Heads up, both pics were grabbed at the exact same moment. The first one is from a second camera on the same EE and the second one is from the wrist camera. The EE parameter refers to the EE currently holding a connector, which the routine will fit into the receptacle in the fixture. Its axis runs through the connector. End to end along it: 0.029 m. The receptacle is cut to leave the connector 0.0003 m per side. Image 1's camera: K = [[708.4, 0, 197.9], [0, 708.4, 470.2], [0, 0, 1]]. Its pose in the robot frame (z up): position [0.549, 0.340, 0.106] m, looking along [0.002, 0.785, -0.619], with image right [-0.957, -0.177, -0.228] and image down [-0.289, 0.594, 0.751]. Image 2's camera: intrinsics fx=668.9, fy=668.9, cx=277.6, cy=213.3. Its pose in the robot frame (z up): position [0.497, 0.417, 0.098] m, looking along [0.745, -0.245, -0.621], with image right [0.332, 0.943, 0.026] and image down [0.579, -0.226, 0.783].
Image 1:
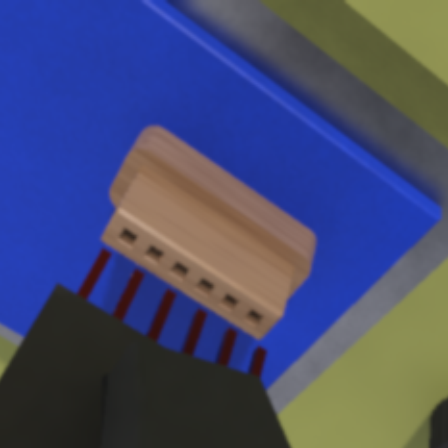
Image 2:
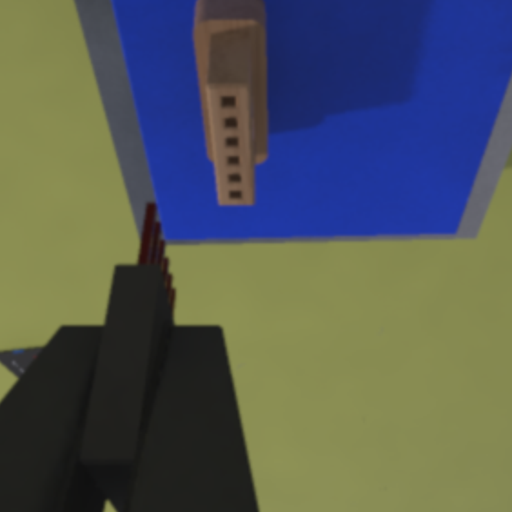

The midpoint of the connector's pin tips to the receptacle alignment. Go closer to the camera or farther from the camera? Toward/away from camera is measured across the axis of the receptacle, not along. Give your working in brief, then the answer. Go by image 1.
Image 1: leading end at (185, 304), receptacle at (192, 279)
Image 2: leading end at (162, 251), receptacle at (233, 152)
Let g be the gap along the axis, d the offset away from image 1's camera, and s the offset to the right in image 1
s ≈ 0.3 mm
In image 1 it looks 2.4 mm out along the axis: 0.61 g + 0.79 d = 2.4
In image 2 it looks 12.0 mm out along the axis: 0.72 g - 0.18 d - 0.67 s = 12.0
Solving: g = 14.8 mm, d = -8.4 mm
=> farther

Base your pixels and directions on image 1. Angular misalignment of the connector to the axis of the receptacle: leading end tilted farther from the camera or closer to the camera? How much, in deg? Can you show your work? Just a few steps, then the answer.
If it were straight, the connector would be seen about 40° from end-on
It's seen about 38° from end-on
Its rear end leans 40 - 38 = 2° closer to the camera, so its leading end points farther from the camera
=> farther, 2°
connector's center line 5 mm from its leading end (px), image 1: (172, 336)
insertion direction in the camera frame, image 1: [0.23, -0.75, 0.62]
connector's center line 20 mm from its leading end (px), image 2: (141, 413)
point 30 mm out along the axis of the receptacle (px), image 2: (228, 361)
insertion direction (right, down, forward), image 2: [-0.03, -0.78, 0.62]
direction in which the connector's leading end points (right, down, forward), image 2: [0.00, -0.78, 0.62]
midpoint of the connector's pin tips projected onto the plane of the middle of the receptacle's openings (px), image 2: (171, 160)
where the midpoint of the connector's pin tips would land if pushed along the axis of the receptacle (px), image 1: (217, 222)
